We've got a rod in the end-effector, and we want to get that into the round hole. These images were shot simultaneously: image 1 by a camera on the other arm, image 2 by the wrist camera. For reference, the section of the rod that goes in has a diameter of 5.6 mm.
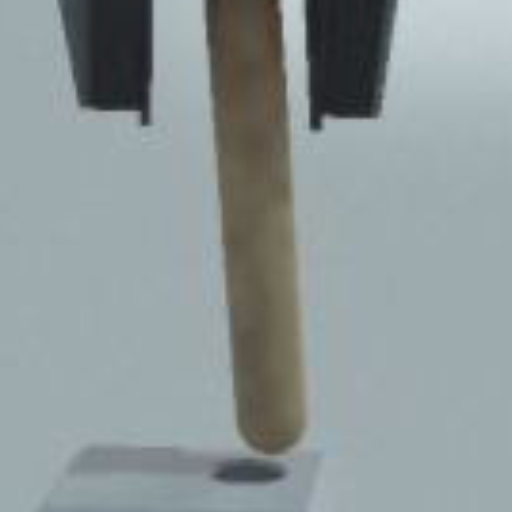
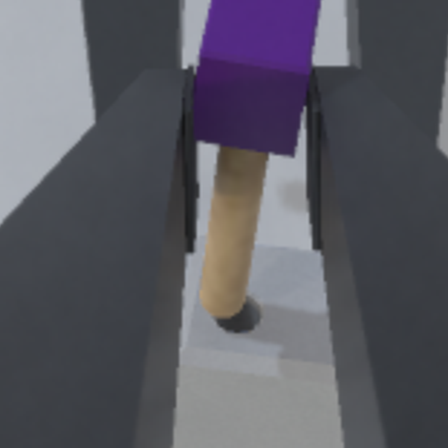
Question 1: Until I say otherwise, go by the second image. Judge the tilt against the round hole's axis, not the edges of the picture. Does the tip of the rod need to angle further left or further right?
Further right

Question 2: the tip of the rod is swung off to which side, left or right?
left
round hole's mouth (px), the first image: (247, 471)
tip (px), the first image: (274, 452)
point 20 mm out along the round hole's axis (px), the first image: (245, 214)
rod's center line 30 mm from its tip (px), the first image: (246, 59)
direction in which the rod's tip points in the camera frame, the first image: [0.06, 0.94, 0.34]
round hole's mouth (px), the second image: (238, 311)
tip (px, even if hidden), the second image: (221, 307)
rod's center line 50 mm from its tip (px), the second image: (261, 27)
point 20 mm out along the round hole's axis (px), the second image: (242, 211)
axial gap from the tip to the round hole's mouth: 1.4 mm
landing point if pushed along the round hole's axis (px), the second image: (220, 313)
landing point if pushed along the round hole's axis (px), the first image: (274, 469)

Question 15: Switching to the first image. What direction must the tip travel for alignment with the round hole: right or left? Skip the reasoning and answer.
left

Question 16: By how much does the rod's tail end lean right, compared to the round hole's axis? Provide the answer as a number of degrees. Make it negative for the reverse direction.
-4

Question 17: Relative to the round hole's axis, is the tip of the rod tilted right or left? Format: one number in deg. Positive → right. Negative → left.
+4
